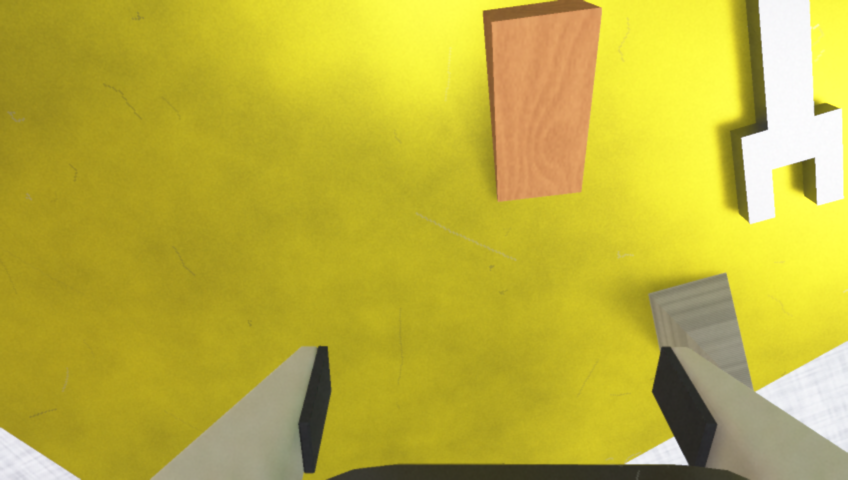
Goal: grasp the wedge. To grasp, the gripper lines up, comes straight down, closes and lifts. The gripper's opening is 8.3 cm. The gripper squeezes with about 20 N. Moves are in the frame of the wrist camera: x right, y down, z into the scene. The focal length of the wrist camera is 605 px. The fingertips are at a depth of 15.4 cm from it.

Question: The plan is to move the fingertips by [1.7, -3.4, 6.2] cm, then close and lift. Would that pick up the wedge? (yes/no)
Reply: no

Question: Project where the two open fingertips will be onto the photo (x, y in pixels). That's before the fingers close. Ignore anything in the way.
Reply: [405, 236] and [638, 236]

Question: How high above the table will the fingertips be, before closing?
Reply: 1.5 cm
